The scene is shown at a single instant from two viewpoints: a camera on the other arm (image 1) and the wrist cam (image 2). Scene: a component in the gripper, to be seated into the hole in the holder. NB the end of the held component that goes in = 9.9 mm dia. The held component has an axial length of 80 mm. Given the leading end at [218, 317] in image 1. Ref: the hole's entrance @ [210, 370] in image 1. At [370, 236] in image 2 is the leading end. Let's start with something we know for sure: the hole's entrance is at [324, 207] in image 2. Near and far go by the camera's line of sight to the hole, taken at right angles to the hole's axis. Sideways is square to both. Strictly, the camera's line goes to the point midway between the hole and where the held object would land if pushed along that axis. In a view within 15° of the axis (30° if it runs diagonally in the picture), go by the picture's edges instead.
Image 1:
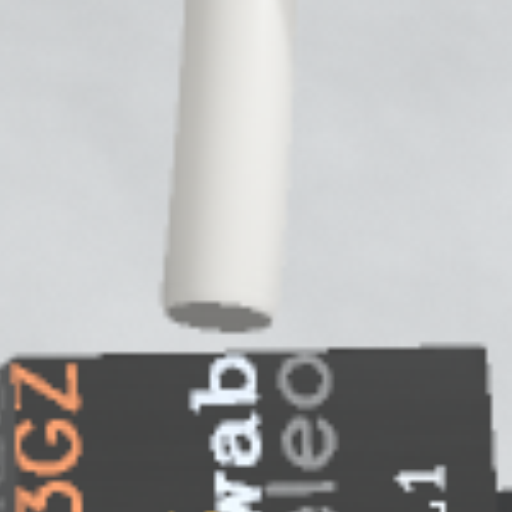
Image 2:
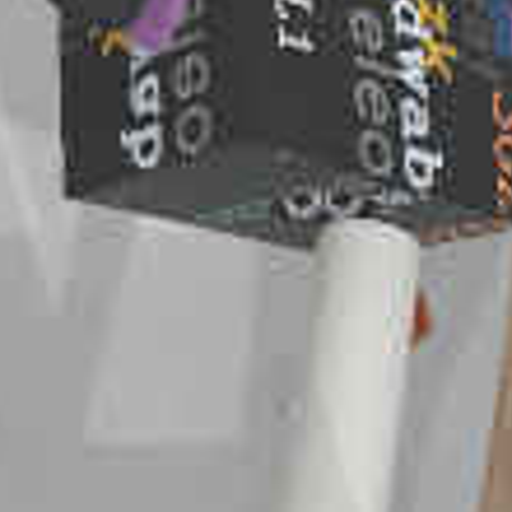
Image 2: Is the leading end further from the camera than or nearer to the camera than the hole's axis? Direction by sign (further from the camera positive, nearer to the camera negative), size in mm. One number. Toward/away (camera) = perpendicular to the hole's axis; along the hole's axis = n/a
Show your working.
Image 2: leading end at [370, 236], hole at [324, 207]
Image 1: leading end at [218, 317], hole at [210, 370]
Let g be the gap along the axis, d the offset away from image 2's camera, and s the offset to the right in image 2
s ≈ 4.3 mm
In image 2 it looks 2.8 mm out along the axis: 0.97 g + 0.25 d = 2.8
In image 1 it looks 1.0 mm across the axis (right is positive): -0.93 d - 0.37 s = 1.0
Solving: g = 3.6 mm, d = -2.8 mm
=> -2.8
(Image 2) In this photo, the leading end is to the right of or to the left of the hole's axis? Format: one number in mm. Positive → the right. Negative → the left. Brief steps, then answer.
Leading end at [370, 236], hole at [324, 207]
Gap along the axis ≈ 3.6 mm
Pushed straight in, it lands at [368, 200]
Its miss has a component of 44.4 px to the right
Scale that way ≈ 10.21 px/mm
Offset = 44.4 / 10.21 = 4.3 mm
=> 4.3
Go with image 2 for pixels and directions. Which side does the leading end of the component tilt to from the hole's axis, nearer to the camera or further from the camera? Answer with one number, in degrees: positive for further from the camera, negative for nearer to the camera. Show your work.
If it were straight, the component would be seen about 76° from end-on
It's seen about 70° from end-on
Its tail end leans 76 - 70 = 6° nearer to the camera, so its leading end points further from the camera
=> 6
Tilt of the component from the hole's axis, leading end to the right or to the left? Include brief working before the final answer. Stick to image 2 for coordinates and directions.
Leading end at [370, 236]
20 mm back along its center line: [343, 441]
If it were straight, that would be at [375, 448]
The difference has a component of 32.6 px to the left
At about 10.57 px/mm, that's 32.6 / 10.57 = 3.1 mm
Its tail end leans asin(3.1 / 20) = 9° that way, so its leading end points to the right
=> Right
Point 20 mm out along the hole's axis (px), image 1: [193, 140]
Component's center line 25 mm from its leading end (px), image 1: [238, 37]
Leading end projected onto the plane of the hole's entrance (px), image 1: [221, 361]
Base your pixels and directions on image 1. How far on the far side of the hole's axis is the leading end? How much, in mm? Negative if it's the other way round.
-5.1
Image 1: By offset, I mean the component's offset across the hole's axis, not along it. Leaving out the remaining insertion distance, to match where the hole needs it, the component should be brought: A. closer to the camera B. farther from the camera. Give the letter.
B
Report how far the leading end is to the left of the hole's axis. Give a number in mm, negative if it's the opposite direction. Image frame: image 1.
-1.0
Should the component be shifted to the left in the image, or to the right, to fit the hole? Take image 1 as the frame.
It should be shifted to the left.
